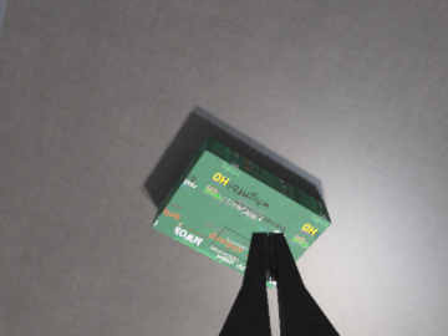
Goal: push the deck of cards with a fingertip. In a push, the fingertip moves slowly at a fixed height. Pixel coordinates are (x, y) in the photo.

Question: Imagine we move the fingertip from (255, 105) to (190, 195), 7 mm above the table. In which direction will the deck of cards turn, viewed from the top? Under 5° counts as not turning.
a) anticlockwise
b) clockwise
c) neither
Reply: a
